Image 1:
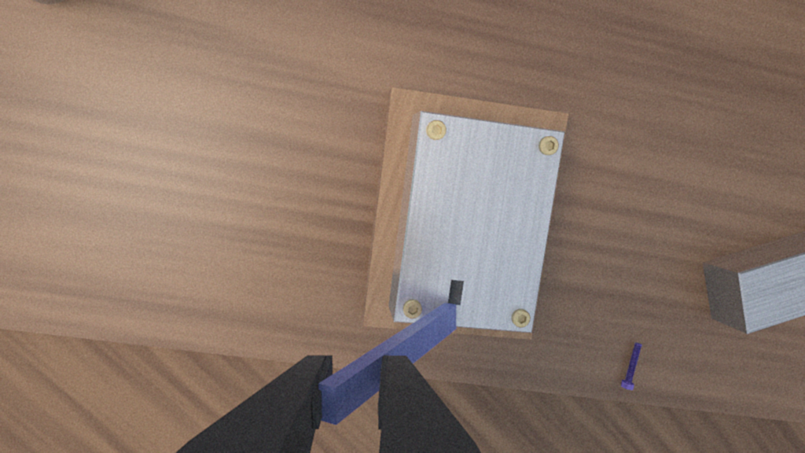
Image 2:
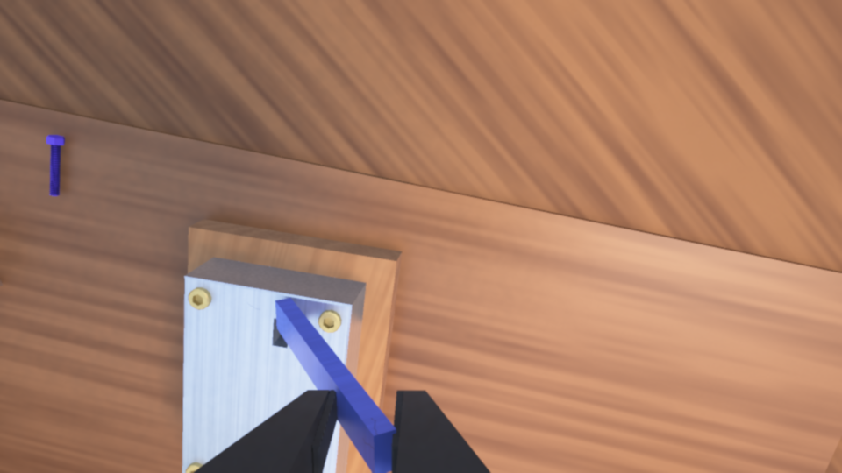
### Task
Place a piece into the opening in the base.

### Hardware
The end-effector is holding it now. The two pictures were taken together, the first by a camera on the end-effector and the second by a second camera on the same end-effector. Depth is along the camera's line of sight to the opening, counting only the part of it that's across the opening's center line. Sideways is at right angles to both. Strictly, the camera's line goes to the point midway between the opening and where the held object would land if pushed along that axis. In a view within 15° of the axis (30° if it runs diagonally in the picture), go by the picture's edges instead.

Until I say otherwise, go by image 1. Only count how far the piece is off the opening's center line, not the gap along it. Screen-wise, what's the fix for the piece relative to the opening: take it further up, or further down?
Take it further up on the screen.
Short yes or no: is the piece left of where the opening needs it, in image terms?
Yes
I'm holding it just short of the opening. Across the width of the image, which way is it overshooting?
To the left.
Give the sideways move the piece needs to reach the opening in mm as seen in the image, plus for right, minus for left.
+2.4 mm
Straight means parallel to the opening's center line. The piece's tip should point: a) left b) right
a
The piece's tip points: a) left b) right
b
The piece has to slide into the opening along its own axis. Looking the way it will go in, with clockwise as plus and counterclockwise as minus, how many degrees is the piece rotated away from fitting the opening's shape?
-7°
